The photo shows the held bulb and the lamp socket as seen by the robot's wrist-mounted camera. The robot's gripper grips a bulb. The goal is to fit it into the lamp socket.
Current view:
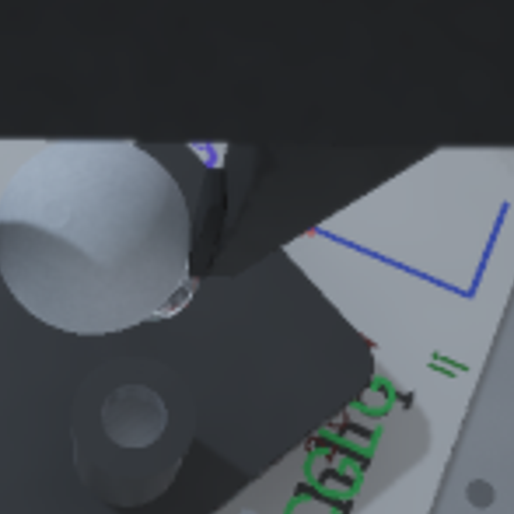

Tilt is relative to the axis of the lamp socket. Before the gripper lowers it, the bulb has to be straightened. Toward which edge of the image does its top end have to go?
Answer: Right
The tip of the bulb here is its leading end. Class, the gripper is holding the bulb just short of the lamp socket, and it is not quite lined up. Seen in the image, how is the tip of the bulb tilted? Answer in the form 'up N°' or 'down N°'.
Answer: up 9°
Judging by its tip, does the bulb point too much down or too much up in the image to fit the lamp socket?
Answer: up
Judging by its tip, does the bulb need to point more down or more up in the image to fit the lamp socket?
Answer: down
